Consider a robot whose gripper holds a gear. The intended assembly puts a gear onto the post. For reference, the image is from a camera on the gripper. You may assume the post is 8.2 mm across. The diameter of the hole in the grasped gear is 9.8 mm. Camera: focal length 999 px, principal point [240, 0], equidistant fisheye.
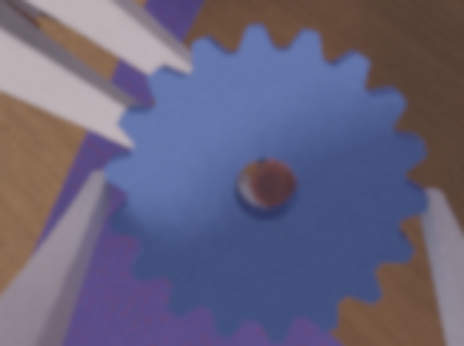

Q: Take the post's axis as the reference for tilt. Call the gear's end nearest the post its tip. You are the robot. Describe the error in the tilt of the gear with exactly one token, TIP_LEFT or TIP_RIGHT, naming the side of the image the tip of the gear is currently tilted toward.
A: TIP_LEFT
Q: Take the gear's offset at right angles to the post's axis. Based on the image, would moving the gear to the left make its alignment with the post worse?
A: No
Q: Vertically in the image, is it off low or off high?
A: High
